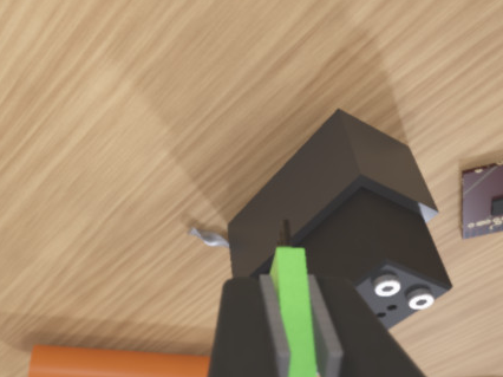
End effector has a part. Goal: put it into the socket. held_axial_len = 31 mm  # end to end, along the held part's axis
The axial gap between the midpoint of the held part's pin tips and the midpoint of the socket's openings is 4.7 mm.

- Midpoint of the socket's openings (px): (380, 315)
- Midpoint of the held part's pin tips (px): (282, 232)
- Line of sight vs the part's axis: 57°
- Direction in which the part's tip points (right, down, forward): [0.04, -0.81, 0.58]
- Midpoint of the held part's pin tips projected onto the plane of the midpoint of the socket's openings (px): (279, 213)

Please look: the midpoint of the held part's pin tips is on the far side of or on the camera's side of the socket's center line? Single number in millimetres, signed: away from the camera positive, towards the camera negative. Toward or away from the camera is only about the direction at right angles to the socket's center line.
-42.0

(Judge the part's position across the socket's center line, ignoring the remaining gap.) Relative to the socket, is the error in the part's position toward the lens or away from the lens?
Toward the lens

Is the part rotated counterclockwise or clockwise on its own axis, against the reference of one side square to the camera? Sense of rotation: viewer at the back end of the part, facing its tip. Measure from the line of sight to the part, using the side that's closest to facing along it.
Clockwise

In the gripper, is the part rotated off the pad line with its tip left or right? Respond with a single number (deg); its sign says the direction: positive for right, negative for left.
2

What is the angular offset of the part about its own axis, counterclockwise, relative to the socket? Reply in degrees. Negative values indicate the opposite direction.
30

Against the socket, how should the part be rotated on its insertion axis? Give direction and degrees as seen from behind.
Clockwise 30°

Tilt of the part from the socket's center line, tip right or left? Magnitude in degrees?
6° right

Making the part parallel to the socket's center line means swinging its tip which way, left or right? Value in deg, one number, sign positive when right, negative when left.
-6

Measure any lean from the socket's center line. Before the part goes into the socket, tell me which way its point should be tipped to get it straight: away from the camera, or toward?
Away

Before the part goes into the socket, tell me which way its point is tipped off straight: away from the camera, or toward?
Toward
